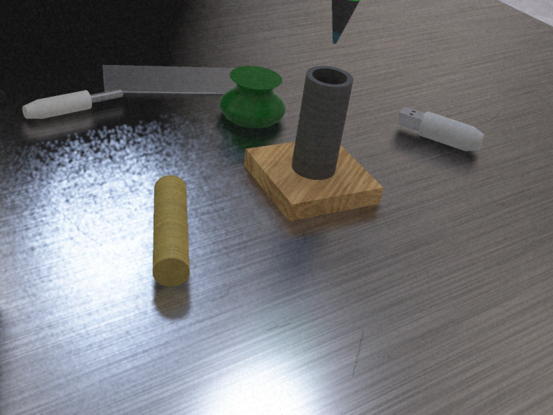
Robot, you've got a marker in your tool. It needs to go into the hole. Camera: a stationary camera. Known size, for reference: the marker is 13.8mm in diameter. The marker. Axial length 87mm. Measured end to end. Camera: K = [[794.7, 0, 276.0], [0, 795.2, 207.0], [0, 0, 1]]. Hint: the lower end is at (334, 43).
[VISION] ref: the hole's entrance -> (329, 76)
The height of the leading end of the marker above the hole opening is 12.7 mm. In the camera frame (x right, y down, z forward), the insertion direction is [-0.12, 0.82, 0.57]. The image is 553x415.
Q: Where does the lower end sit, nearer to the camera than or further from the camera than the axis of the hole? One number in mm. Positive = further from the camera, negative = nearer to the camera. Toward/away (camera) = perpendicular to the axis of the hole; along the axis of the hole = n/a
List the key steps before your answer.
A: Lower end at (334, 43), hole at (329, 76)
Gap along the axis ≈ 12.7 mm
Pushed straight in, it lands at (329, 72)
Its miss has a component of 4.0 px further from the camera
Scale that way ≈ 1.03 px/mm
Offset = 4.0 / 1.03 = 3.9 mm
Answer: 3.9
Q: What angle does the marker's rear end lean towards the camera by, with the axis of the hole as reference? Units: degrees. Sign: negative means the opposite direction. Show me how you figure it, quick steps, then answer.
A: If it were straight, the marker would be seen about 68° from end-on
It's seen about 68° from end-on
Its rear end leans 68 - 68 = 0°
Answer: 0
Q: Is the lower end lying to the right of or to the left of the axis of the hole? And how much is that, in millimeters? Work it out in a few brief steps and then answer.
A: Lower end at (334, 43), hole at (329, 76)
Gap along the axis ≈ 12.7 mm
Pushed straight in, it lands at (329, 72)
Its miss has a component of 1.2 px to the left
Scale that way ≈ 2.46 px/mm
Offset = 1.2 / 2.46 = 0.5 mm
Answer: Left, 0.5 mm
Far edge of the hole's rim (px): (331, 68)
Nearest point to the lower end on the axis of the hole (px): (335, 47)
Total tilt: 4°
